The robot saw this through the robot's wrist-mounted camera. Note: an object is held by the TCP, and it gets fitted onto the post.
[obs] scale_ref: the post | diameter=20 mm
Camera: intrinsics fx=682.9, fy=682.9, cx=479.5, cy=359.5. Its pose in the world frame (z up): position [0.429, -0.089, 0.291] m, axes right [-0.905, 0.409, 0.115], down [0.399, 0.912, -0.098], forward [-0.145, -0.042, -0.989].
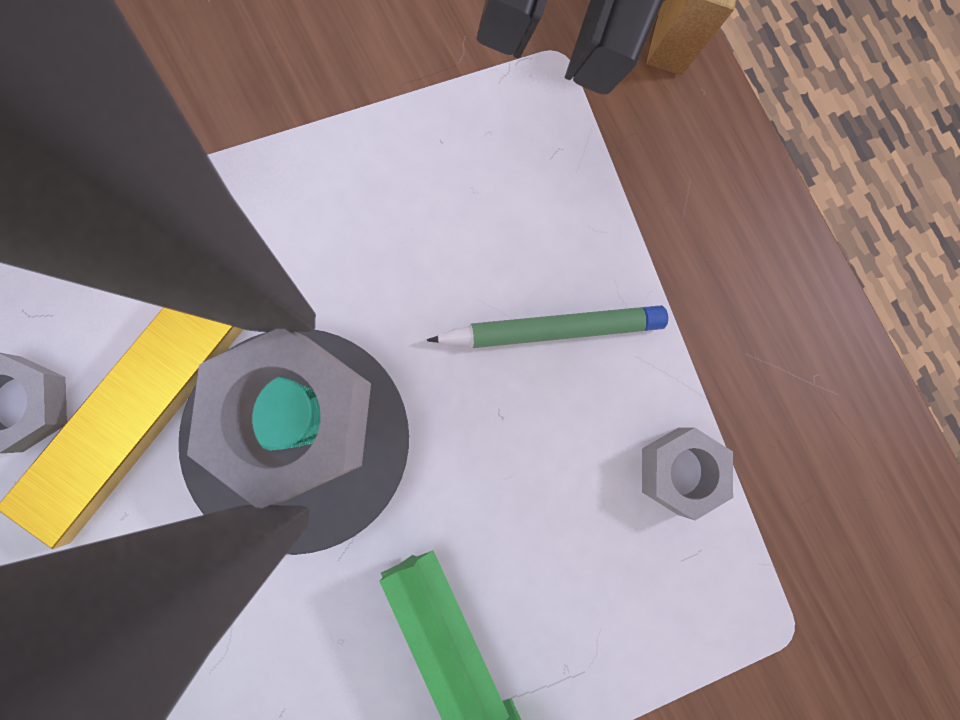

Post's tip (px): [274, 413]
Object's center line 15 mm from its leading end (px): [273, 417]
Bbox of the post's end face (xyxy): [239, 379, 309, 447]
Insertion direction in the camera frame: [-0.12, 0.10, 0.99]
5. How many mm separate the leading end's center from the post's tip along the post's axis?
Unclear when looking along the axis: probably 15 to 35 mm. A side view would settle it.
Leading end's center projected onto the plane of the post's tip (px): [313, 419]
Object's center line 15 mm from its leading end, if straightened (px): [285, 416]
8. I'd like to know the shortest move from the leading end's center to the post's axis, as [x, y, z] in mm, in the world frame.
[8.7, -5.7, 0.0]
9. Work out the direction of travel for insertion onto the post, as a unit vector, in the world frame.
[0.00, 0.00, -1.00]
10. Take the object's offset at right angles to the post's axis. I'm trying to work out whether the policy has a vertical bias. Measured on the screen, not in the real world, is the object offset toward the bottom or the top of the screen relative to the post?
Bottom
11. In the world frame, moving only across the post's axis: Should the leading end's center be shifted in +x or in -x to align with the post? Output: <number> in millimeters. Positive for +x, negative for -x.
9
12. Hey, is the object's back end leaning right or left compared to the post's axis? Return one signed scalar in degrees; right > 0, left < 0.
-9
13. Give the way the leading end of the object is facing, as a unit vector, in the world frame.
[-0.15, 0.06, -0.99]
